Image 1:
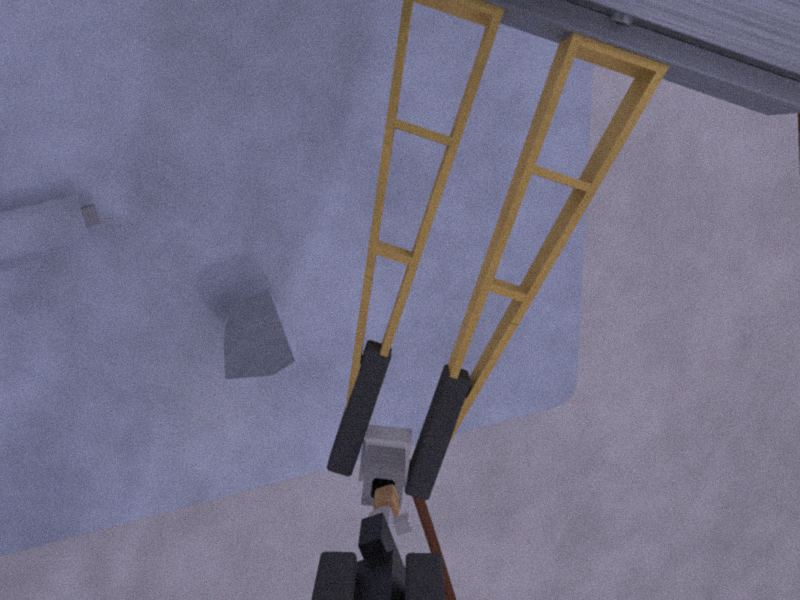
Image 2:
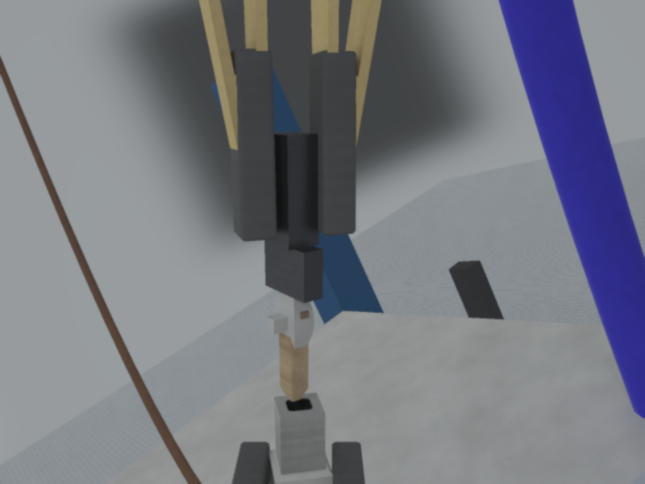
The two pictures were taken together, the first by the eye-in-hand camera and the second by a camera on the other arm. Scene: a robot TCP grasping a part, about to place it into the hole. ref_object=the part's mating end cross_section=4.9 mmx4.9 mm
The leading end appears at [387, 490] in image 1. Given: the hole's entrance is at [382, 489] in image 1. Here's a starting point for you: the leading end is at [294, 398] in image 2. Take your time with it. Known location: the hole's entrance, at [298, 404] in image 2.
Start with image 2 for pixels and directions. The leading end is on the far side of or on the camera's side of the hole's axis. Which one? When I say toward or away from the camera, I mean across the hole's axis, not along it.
camera's side
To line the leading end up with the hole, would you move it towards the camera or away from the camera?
away
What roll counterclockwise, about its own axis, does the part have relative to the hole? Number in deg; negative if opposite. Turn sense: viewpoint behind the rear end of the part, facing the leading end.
+26
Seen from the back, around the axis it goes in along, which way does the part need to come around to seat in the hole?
Clockwise
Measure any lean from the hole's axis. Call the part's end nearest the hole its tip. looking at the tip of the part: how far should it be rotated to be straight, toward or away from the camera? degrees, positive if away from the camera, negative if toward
-2°
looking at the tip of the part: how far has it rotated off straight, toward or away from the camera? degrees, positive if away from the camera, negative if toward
+2°
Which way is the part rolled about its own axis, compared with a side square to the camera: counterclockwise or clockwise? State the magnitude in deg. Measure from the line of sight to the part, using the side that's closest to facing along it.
35° counterclockwise
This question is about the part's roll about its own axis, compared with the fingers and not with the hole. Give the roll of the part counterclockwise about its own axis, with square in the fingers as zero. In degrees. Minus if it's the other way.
+20
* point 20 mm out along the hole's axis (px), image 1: [379, 534]
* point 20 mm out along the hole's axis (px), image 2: [297, 319]
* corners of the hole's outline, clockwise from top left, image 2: [285, 400], [308, 397], [312, 408], [288, 411]
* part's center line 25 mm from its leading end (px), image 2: [293, 290]
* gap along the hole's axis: 2.2 mm
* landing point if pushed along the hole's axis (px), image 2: [294, 407]
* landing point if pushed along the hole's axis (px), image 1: [388, 486]
